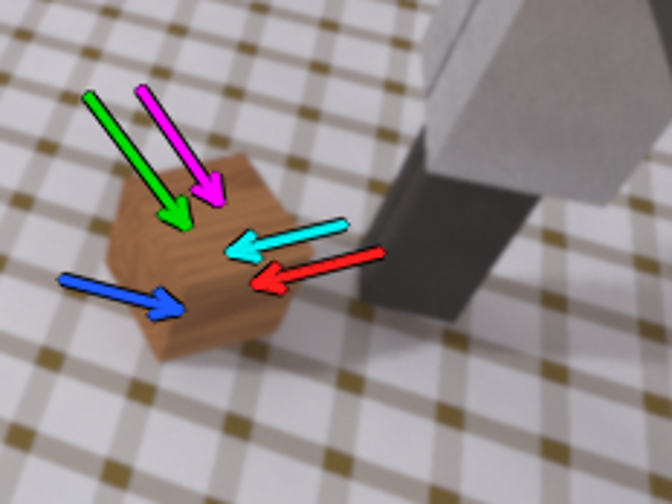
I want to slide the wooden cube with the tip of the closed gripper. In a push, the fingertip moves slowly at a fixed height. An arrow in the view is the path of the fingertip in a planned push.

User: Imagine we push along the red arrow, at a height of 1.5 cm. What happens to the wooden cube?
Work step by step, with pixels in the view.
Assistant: The push goes from (380, 252) to (256, 283).
In the view, it goes mostly left.
The center of mass is at (201, 257).
The push's line passes below the center of mass.
Pushing left, below the center of mass, turns it clockwise.
Answer: It slides, and turns clockwise by about 35° (seen from above).
